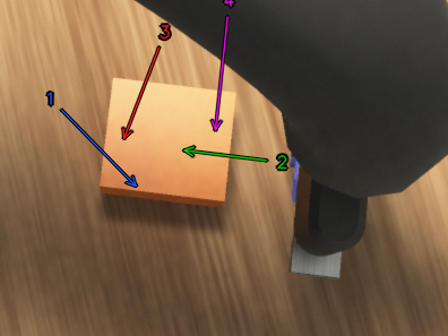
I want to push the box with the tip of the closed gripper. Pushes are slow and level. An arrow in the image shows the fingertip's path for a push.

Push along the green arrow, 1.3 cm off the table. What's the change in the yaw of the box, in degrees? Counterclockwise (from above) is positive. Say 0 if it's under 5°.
0
